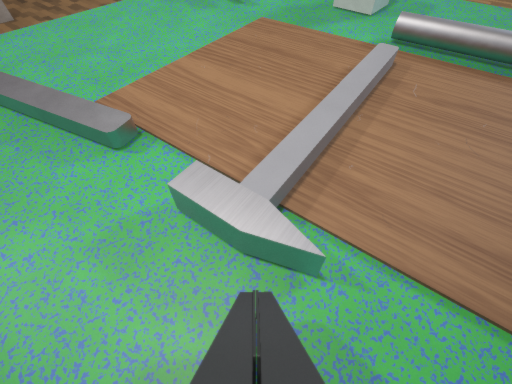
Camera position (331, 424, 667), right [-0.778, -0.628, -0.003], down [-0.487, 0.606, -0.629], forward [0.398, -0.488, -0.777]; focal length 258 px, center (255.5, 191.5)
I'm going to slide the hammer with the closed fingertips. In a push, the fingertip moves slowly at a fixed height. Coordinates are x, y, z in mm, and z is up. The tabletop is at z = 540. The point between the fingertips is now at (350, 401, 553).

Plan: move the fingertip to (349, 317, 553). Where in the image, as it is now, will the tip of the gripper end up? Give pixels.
(350, 188)

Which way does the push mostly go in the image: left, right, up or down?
up

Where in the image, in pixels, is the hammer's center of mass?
(255, 190)

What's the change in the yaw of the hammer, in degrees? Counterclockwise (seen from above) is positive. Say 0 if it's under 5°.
42
